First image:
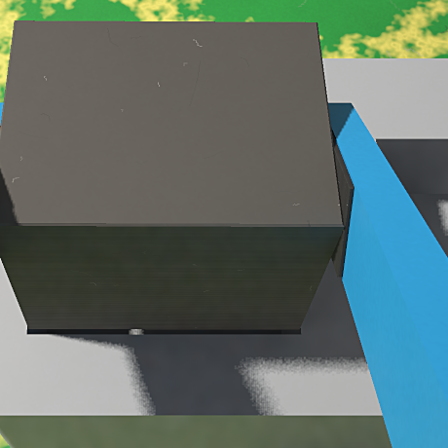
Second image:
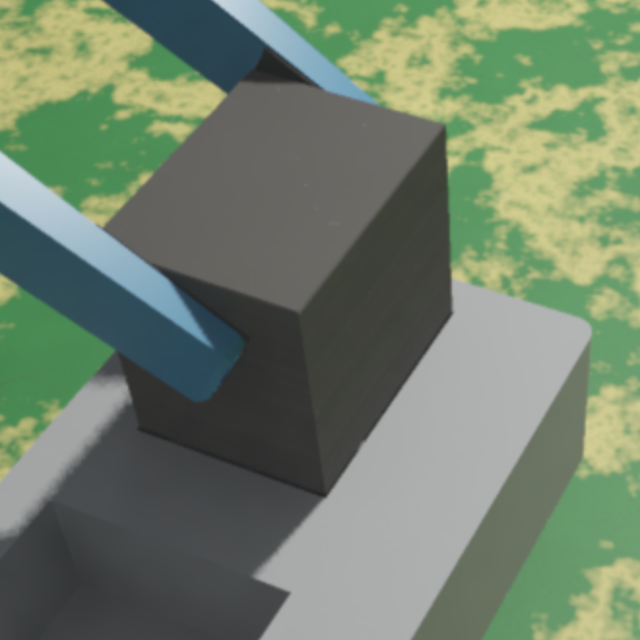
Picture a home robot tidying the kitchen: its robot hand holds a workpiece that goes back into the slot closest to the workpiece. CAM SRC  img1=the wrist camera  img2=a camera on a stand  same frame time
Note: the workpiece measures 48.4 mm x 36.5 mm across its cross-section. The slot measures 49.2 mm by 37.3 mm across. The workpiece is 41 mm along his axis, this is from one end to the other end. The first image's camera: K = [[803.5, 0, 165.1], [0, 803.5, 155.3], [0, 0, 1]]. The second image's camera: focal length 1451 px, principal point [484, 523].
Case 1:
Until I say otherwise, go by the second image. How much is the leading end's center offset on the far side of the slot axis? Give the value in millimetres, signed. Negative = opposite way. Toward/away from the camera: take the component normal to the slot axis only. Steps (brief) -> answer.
The second image: leading end at [301, 367], slot at [300, 368]
The first image: leading end at [164, 237], slot at [164, 239]
Let g be the gap along the axis, d the offset away from the second image's camera, and s the offset to the right in the second image
s ≈ 0.1 mm
In the second image it looks 0.2 mm out along the axis: 0.71 g + 0.7 d = 0.2
In the first image it looks 0.4 mm out along the axis: 0.43 g - 0.52 d + 0.74 s = 0.4
Solving: g = 0.5 mm, d = -0.2 mm
So: -0.2

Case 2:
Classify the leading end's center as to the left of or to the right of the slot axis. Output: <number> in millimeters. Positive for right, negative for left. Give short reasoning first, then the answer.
Leading end at [301, 367], slot at [300, 368]
Gap along the axis ≈ 0.4 mm
Pushed straight in, it lands at [301, 369]
Its miss has a component of 0.8 px right
Scale that way ≈ 5.65 px/mm
Offset = 0.8 / 5.65 = 0.1 mm
So: 0.1

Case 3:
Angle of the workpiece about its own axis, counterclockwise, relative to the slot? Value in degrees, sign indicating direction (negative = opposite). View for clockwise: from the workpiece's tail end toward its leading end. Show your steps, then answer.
Across its leading end, its midline runs from [213, 337] to [392, 398]
Matched to the slot, that would run from [213, 337] to [392, 398]
So it's rolled about 0°
So: 0

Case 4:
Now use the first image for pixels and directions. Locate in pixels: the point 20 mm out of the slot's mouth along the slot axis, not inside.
[163, 188]

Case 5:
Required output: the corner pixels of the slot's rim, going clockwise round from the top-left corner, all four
[43, 156], [285, 156], [301, 334], [26, 334]

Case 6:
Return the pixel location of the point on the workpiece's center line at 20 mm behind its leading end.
[165, 186]

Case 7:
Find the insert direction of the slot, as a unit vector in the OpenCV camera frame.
[0.00, 0.52, 0.85]

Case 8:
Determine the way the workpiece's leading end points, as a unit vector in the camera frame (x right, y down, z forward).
[-0.01, 0.53, 0.85]

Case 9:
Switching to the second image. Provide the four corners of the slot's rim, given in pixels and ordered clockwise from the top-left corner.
[279, 256], [454, 311], [326, 498], [135, 429]

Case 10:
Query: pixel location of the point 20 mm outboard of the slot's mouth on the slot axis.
[287, 284]

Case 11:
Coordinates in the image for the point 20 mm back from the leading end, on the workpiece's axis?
[288, 283]

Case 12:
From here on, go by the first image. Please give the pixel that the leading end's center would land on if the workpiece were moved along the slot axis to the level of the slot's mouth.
[164, 238]
